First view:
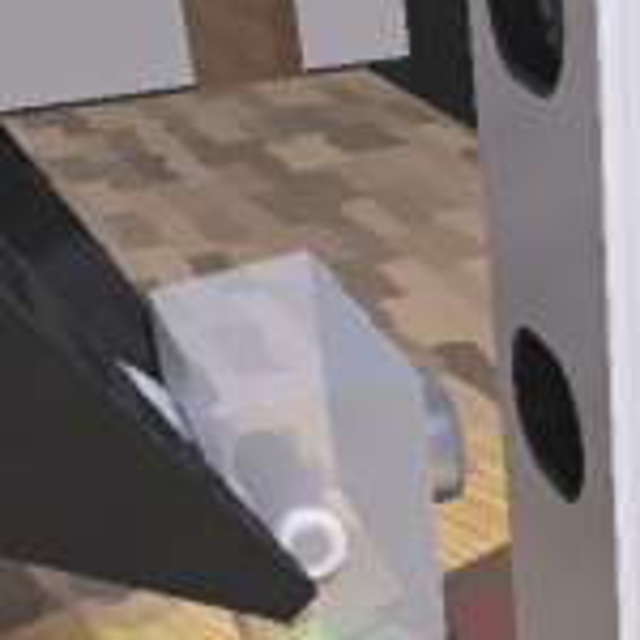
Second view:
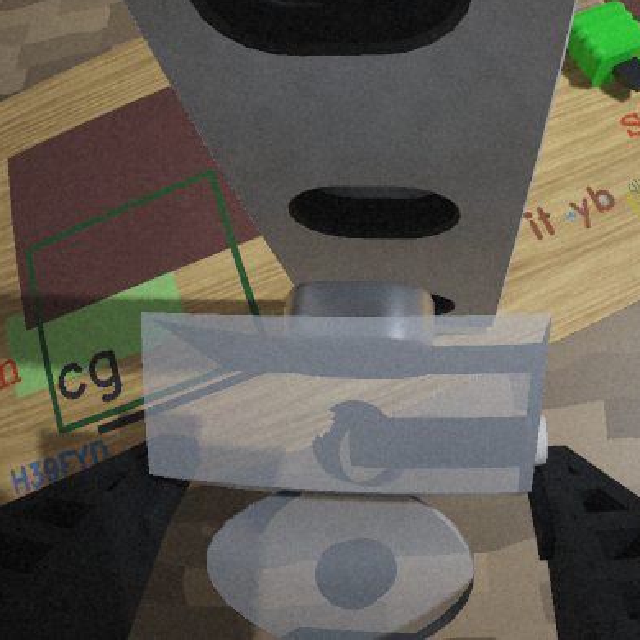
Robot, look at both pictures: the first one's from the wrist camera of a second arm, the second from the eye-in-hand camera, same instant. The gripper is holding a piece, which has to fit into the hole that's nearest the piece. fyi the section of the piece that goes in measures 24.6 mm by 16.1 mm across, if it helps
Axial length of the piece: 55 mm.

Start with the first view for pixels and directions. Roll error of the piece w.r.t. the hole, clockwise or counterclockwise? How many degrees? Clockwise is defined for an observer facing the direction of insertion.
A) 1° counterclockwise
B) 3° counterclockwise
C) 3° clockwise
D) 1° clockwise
B

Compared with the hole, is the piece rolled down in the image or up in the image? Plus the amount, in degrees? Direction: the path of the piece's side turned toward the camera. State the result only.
Up, 3°

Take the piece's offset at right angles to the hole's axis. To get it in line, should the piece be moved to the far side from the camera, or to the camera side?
To the camera side, 1.5 mm.

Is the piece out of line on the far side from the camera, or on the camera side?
On the far side from the camera, 1.5 mm.

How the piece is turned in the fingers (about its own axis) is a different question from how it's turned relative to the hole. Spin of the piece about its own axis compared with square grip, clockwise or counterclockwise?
Counterclockwise
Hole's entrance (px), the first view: (546, 414)
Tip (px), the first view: (439, 429)
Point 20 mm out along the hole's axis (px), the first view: (405, 440)
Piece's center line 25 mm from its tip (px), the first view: (253, 460)
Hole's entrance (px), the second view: (373, 214)
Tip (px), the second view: (359, 296)
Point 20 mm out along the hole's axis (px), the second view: (367, 327)
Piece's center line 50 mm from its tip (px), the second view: (350, 607)
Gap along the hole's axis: 14.8 mm
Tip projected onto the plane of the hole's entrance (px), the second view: (364, 214)
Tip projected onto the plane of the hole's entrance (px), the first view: (542, 410)
